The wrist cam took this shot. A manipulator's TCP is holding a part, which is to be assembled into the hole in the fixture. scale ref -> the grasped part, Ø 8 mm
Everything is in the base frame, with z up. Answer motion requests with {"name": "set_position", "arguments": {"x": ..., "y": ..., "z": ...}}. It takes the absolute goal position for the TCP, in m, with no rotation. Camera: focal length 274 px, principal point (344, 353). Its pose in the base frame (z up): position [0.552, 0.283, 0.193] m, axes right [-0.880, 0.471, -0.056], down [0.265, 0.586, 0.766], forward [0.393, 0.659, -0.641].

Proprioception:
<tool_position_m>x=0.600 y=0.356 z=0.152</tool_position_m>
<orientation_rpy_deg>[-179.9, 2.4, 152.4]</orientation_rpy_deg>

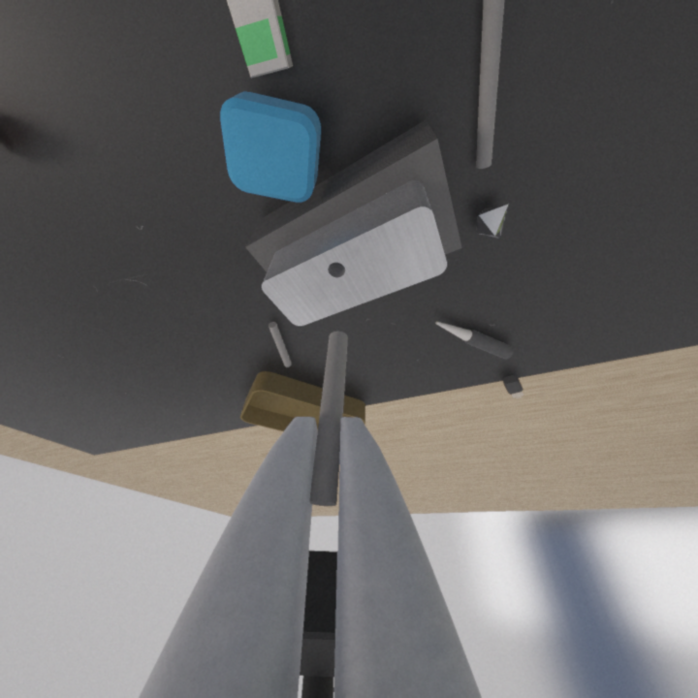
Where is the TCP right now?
x=0.600 y=0.356 z=0.152
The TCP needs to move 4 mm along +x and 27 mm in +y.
{"name": "set_position", "arguments": {"x": 0.604, "y": 0.383, "z": 0.152}}
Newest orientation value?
[-179.9, 2.4, 152.4]
